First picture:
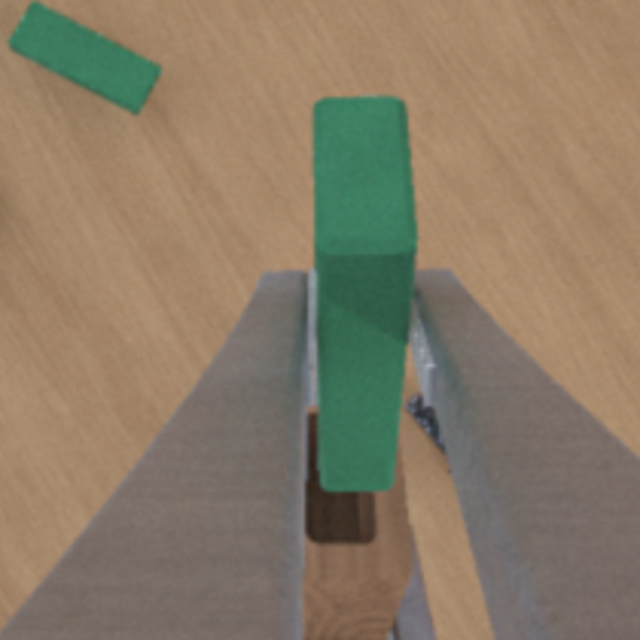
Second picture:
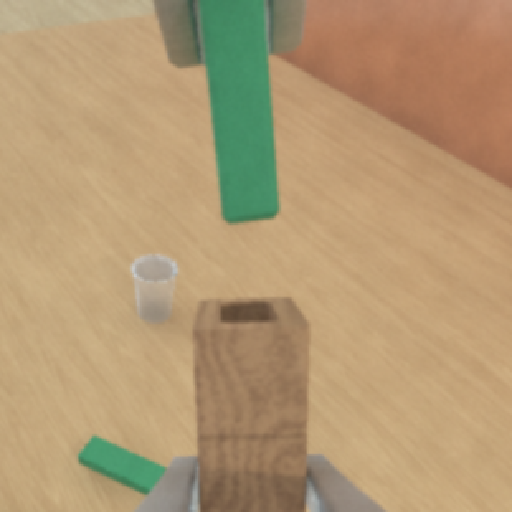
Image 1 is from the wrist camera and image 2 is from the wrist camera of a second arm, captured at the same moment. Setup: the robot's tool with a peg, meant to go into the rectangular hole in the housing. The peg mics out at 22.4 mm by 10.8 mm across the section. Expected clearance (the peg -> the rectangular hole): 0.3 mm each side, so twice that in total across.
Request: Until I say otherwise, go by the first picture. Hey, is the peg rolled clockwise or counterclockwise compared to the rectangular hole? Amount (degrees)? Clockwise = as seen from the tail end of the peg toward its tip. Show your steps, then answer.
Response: Across its tip, its midline runs from x=326, y=424 to x=382, y=424
Matched to the rectangular hole, that would run from x=326, y=425 to x=382, y=424
So it's rolled about 1° clockwise
=> Clockwise, 1°

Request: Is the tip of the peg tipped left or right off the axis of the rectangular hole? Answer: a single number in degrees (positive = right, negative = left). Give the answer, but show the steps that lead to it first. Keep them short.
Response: Tip at x=354, y=424
50 mm back along its center line: x=360, y=226
If it were straight, that would be at x=397, y=223
The difference has a component of 35.5 px left
At about 8.7 px/mm, that's 35.5 / 8.7 = 4.1 mm
Its tail end leans asin(4.1 / 50) = 5° that way, so its tip points right
=> 5

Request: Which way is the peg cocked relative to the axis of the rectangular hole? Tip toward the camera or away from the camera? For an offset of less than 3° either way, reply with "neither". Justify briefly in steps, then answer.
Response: If it were straight, the peg would be seen about 28° from end-on
It's seen about 27° from end-on
Its tail end leans 28 - 27 = 1° toward the camera, so its tip points away from the camera
=> neither
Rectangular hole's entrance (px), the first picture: x=337, y=475
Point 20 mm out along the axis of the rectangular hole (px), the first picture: x=349, y=417
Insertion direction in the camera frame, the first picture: [-0.03, 0.64, 0.77]
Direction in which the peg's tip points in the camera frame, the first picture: [0.06, 0.64, 0.77]
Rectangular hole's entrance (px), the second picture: x=247, y=311
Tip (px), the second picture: x=250, y=218
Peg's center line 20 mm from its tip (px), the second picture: x=240, y=109
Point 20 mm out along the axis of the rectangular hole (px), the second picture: x=246, y=212
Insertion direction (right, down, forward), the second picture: [0.04, 0.95, 0.32]
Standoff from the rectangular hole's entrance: 18.7 mm
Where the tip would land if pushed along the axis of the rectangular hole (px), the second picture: x=251, y=311
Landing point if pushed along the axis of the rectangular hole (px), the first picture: x=343, y=478

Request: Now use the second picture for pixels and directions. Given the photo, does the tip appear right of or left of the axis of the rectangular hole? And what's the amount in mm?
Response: Right, 0.8 mm
